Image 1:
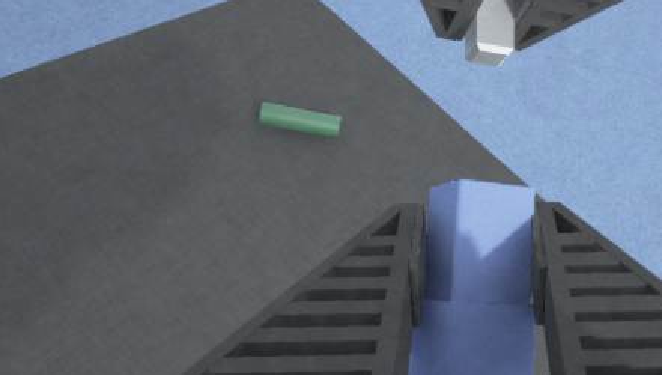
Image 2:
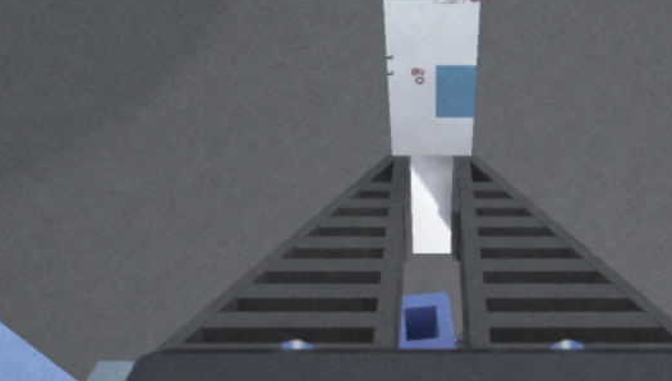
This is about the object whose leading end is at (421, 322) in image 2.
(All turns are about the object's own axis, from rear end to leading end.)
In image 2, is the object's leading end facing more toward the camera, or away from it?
Toward
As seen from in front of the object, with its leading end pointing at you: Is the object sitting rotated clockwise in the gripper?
No
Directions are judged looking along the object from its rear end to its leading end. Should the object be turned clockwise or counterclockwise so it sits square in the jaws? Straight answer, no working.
Counterclockwise
